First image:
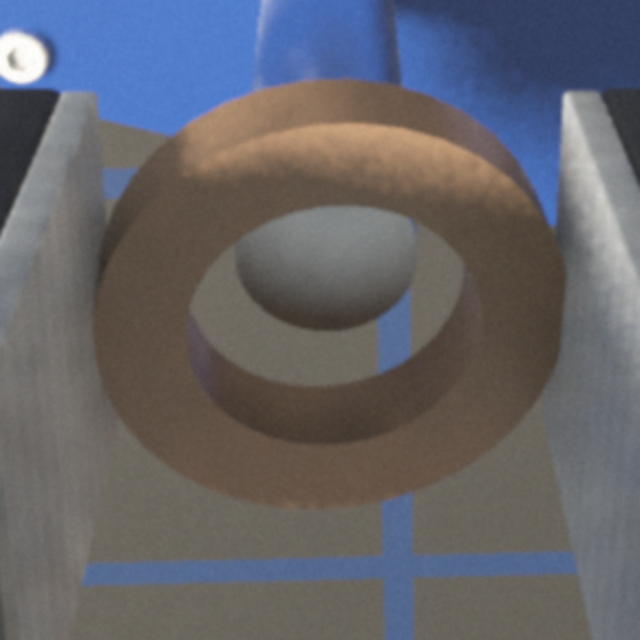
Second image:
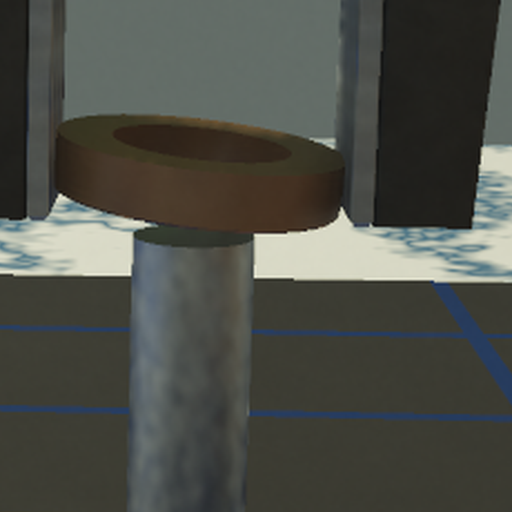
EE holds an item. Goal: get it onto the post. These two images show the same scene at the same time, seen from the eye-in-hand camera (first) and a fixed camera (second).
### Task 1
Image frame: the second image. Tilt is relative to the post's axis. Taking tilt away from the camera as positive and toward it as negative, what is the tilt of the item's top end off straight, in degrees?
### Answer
-2°
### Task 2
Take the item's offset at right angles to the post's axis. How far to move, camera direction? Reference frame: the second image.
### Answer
0.8 mm toward the camera.
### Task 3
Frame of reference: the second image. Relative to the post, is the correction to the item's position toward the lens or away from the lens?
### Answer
Toward the lens
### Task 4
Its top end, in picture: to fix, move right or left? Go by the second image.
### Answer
left
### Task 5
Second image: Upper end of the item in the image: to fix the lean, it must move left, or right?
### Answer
left
